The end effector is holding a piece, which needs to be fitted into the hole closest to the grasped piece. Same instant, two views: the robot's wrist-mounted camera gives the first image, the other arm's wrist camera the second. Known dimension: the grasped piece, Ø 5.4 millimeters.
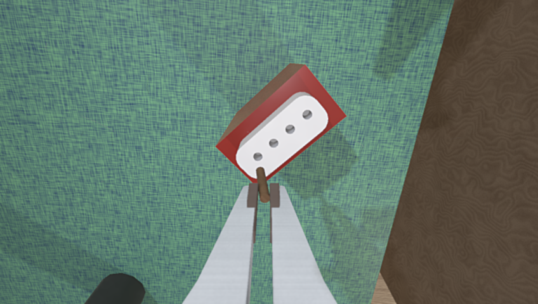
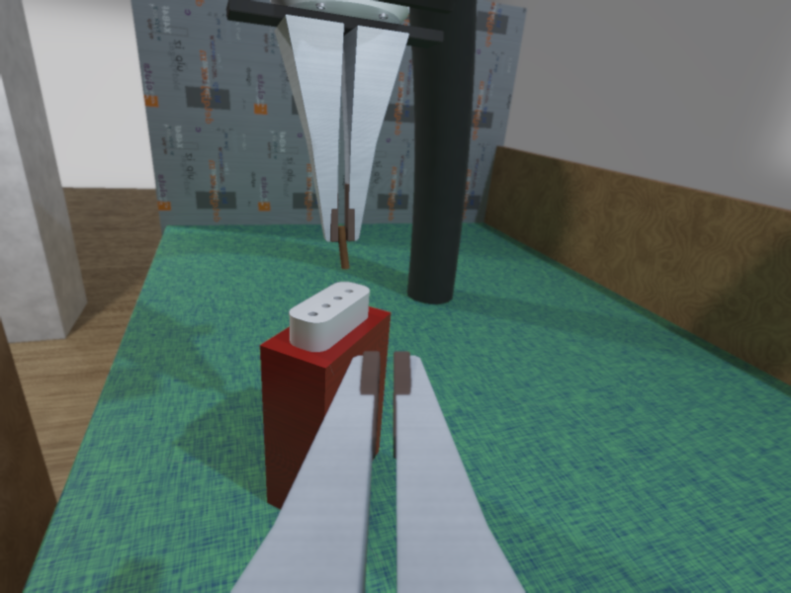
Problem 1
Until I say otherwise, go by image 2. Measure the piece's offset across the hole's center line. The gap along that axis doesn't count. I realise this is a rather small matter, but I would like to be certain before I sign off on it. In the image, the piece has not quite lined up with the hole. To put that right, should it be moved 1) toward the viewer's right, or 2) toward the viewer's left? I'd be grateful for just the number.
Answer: 1

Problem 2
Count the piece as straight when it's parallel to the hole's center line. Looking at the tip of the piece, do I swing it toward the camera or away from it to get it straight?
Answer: Away

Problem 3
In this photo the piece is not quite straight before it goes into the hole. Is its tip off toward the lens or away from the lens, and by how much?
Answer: Toward the lens, 5°

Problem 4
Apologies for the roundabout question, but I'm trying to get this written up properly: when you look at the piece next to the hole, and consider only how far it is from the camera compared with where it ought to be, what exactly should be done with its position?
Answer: Move it closer to the camera

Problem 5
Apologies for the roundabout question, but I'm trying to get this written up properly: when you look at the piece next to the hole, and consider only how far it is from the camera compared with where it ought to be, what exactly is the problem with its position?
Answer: It's too far from the camera

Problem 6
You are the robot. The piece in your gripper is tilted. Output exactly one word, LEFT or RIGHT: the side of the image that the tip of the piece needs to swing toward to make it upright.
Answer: LEFT

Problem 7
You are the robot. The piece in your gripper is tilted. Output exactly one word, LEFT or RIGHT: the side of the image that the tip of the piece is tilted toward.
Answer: RIGHT

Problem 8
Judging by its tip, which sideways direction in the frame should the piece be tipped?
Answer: Left
